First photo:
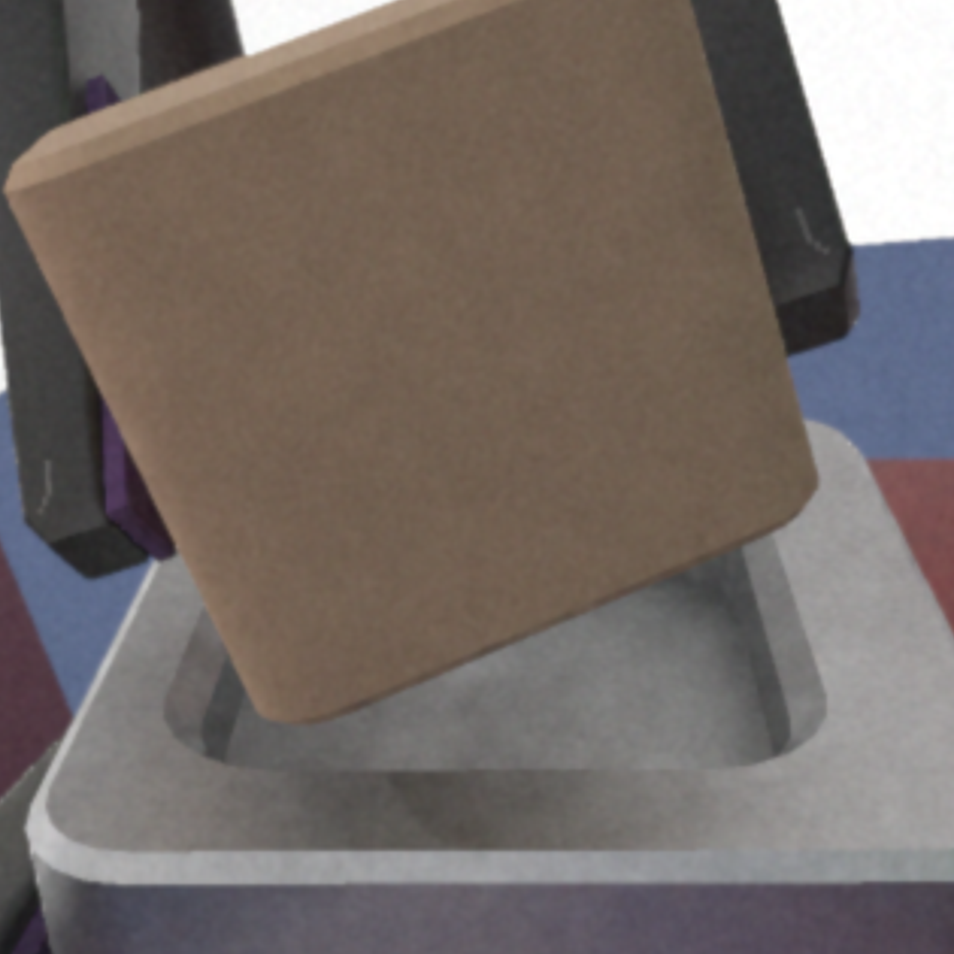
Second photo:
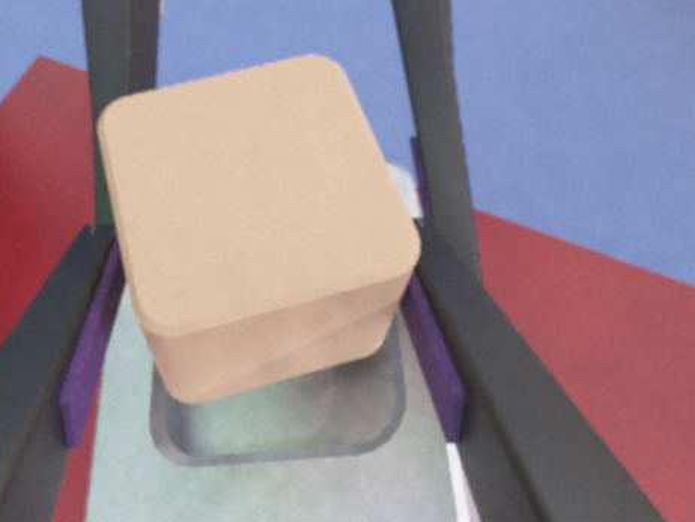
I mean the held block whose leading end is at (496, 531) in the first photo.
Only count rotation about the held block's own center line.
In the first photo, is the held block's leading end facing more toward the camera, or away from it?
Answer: Away
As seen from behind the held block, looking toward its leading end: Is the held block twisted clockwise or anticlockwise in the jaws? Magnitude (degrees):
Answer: 14.6° anticlockwise
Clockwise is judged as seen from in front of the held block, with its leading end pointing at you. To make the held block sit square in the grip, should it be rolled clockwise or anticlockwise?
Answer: Anticlockwise
